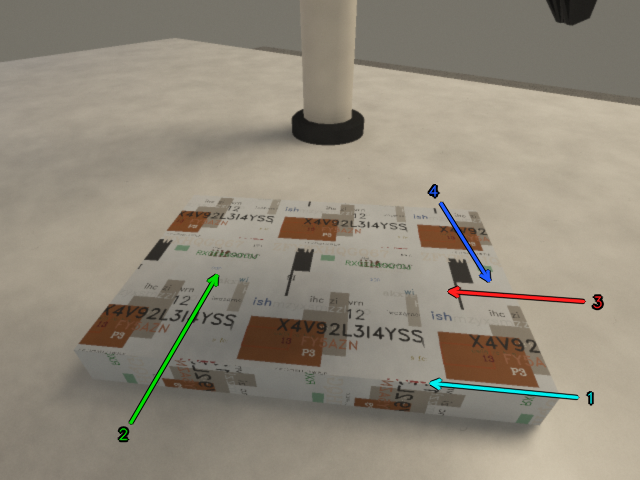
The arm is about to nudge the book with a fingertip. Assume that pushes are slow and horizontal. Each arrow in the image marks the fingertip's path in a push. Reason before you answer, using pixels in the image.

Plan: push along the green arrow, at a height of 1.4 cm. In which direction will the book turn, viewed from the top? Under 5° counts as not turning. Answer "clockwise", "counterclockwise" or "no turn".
Center of mass: (320, 279)
Path: (130, 422) to (216, 276)
Looking along the push, its line passes 6.2 cm left of the center of mass.
Pushing on the left turns it clockwise.
Answer: clockwise
